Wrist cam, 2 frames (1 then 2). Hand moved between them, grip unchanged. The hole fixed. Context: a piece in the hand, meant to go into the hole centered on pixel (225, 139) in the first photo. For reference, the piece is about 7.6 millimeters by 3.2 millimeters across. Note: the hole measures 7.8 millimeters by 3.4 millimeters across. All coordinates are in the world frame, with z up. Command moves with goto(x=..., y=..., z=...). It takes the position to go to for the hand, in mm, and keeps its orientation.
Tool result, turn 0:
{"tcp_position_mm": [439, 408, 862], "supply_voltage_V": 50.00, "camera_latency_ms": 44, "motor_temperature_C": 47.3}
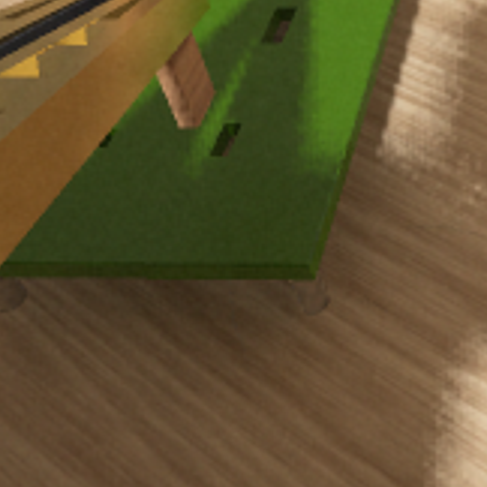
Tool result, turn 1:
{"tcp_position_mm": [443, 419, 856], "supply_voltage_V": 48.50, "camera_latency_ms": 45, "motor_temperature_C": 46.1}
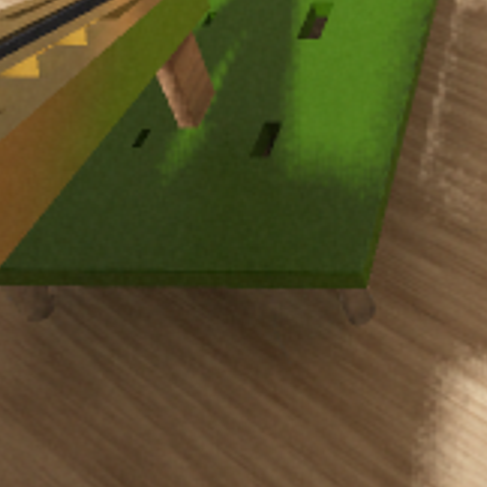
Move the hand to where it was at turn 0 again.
goto(x=439, y=408, z=862)

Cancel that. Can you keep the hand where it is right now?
goto(x=443, y=419, z=856)

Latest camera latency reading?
45 ms
